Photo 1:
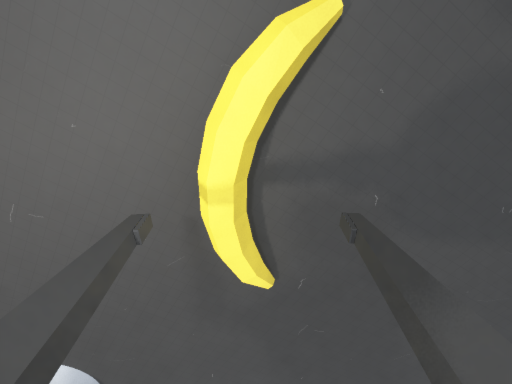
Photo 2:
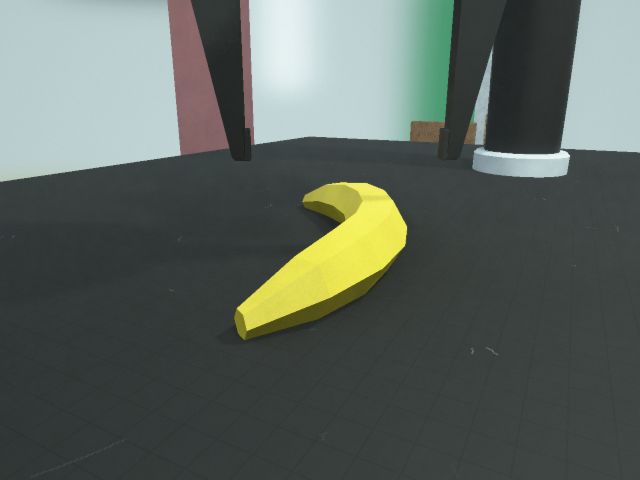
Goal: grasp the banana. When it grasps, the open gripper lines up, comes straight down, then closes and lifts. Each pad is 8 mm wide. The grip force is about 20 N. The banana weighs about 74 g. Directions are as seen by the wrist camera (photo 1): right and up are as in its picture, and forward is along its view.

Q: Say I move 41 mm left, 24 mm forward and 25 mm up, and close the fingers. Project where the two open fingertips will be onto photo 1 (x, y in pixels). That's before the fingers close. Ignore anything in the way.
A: (99, 171) and (256, 171)

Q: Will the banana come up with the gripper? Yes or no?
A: Yes

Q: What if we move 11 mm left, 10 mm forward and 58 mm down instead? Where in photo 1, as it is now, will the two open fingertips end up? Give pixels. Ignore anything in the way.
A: (139, 329) and (312, 327)

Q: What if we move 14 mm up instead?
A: (152, 190) and (340, 189)
